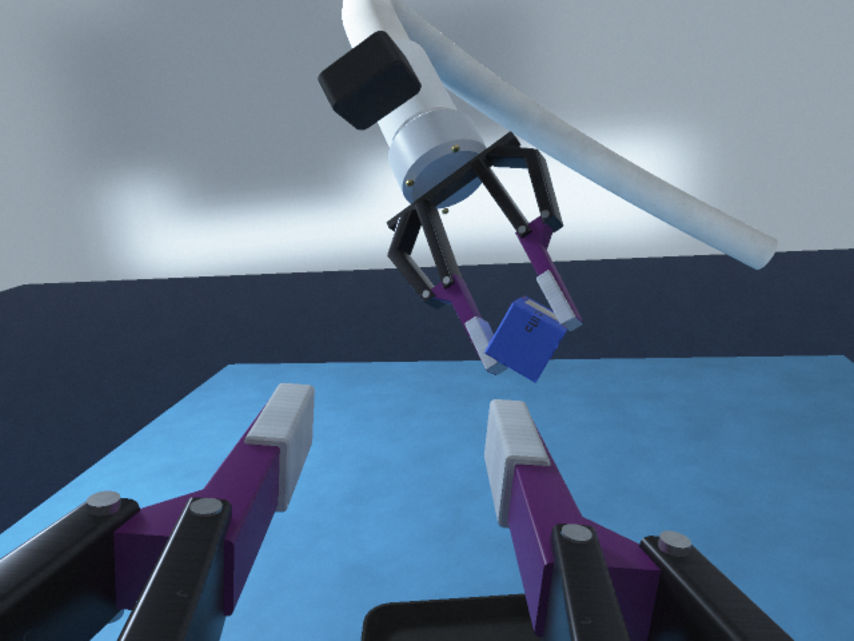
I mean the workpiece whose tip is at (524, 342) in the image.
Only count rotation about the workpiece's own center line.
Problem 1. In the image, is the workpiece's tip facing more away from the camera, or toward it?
Toward
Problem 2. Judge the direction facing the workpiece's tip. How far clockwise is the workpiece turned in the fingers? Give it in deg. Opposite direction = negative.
-28.1
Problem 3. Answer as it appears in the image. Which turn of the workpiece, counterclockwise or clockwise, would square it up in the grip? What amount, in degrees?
Clockwise, 28.1°
